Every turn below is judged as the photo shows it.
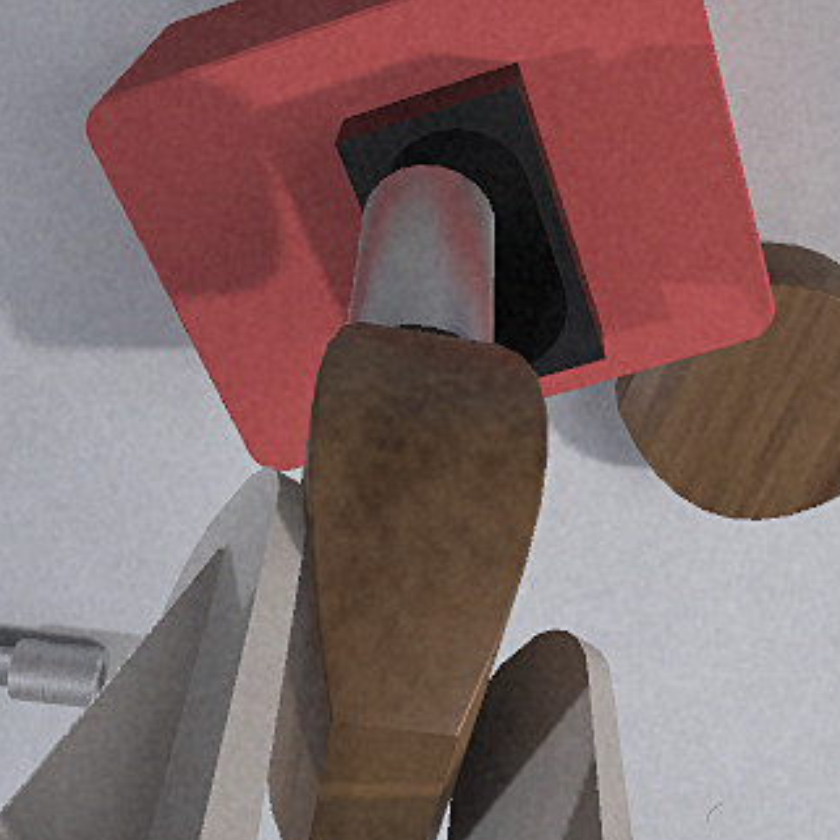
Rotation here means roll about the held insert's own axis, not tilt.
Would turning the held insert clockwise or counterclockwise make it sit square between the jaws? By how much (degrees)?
26° clockwise

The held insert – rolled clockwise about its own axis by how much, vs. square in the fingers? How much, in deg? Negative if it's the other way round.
-26
